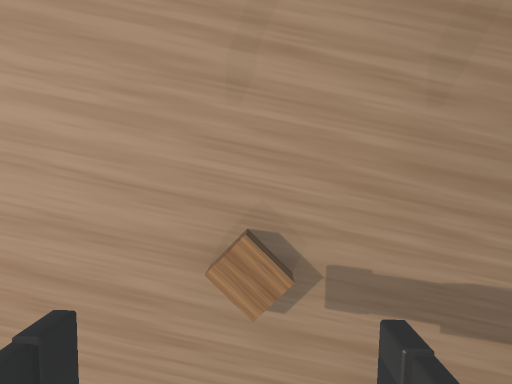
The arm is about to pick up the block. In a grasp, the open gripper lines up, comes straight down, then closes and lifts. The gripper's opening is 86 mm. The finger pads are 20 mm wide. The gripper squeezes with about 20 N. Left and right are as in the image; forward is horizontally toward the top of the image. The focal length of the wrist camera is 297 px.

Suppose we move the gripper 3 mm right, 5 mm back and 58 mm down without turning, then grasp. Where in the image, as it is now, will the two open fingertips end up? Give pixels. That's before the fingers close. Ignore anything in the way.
(160, 285) and (338, 289)

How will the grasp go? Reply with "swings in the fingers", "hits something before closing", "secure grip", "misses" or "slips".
misses

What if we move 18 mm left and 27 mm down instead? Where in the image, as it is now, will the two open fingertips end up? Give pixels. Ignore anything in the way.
(75, 304) and (300, 310)
